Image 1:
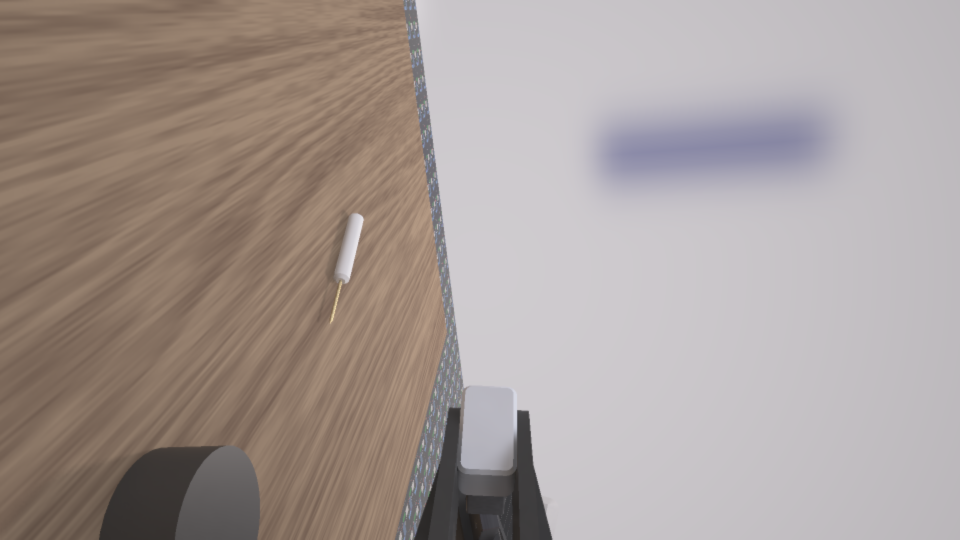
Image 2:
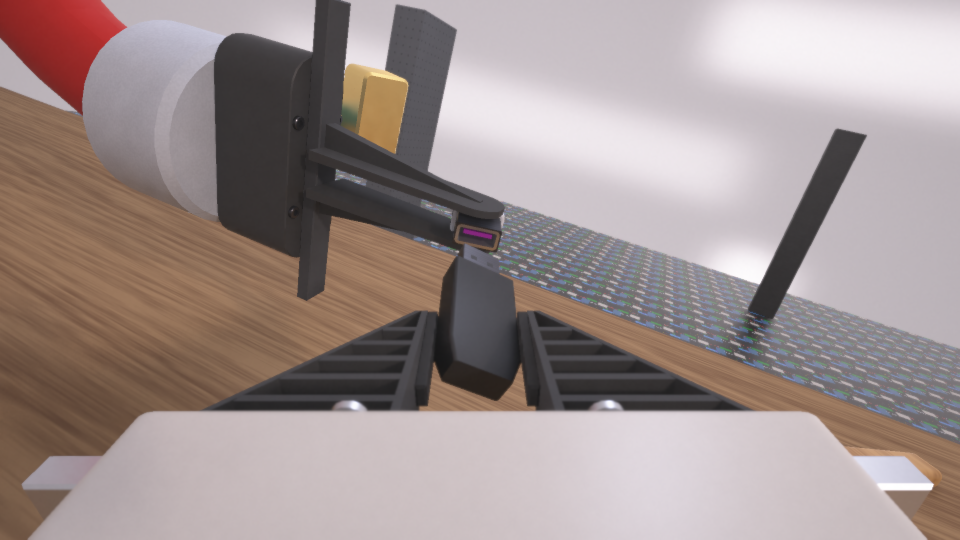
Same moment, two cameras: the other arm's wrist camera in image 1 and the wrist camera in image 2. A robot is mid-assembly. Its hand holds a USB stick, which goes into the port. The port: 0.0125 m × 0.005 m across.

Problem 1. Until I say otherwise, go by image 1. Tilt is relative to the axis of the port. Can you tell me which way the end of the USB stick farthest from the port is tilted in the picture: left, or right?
Left
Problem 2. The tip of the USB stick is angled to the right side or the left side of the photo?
It is angled to the right side.
